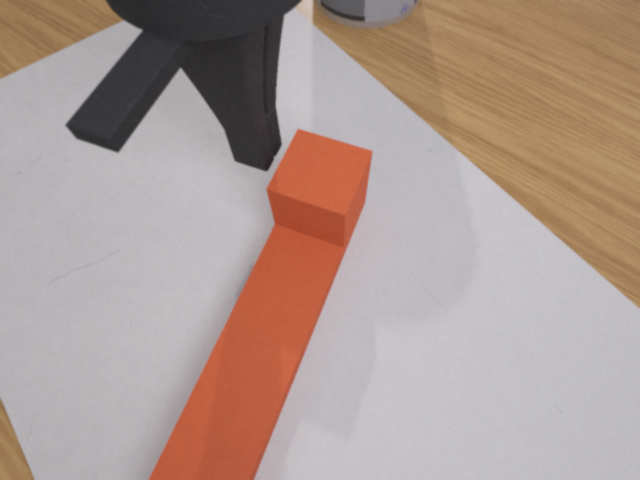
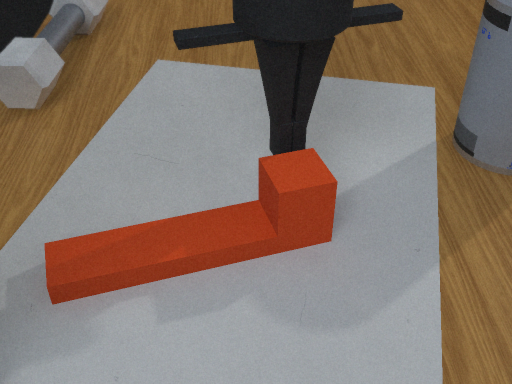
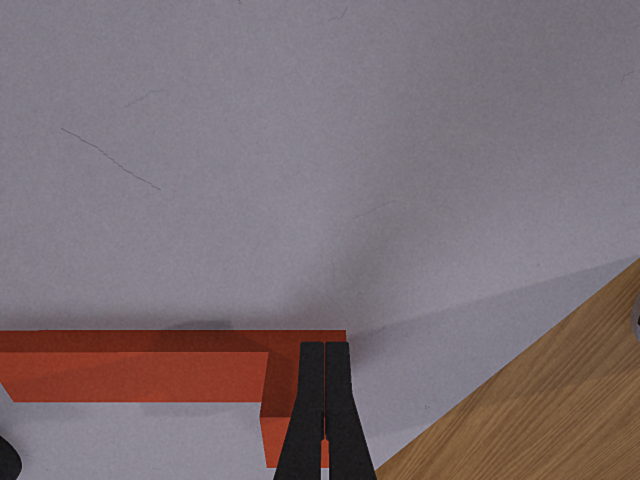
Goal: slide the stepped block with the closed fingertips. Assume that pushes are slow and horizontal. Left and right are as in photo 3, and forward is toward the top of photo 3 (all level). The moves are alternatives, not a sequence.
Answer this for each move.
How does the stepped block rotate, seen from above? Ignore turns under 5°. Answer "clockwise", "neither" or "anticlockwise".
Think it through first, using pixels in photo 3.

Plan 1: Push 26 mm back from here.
Center of mass: [216, 380]
Path: [324, 357] to [324, 400]
Looking along the push, its line passes 49 mm left of the center of mass.
Pushing on the left turns it clockwise.
Answer: clockwise

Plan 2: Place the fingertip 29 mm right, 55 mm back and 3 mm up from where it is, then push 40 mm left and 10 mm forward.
Center of mass: [216, 380]
Path: [390, 449] to [298, 436]
Looking along the push, its line passes 1 mm left of the center of mass.
That leaves almost no lever to turn it.
Answer: neither

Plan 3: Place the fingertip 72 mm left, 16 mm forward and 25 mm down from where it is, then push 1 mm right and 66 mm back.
Center of mass: [216, 380]
Path: [144, 279] to [177, 385]
Looking along the push, its line passes 23 mm right of the center of mass.
Pushing on the right turns it counterclockwise.
Answer: anticlockwise

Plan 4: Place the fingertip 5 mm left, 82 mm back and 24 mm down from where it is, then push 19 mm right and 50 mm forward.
Center of mass: [216, 380]
Path: [314, 427] to [354, 364]
Looking along the push, its line passes 58 mm right of the center of mass.
Pushing on the right turns it counterclockwise.
Answer: anticlockwise

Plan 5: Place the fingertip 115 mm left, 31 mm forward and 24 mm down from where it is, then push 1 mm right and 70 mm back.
Center of mass: [216, 380]
Path: [22, 250] to [82, 373]
Looking along the push, its line passes 66 mm right of the center of mass.
Pushing on the right turns it counterclockwise.
Answer: anticlockwise

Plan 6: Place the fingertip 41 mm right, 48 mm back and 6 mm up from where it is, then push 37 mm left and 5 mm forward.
Center of mass: [216, 380]
Path: [421, 445] to [333, 437]
The line of the push goes through the center of mass.
That leaves almost no lever to turn it.
Answer: neither
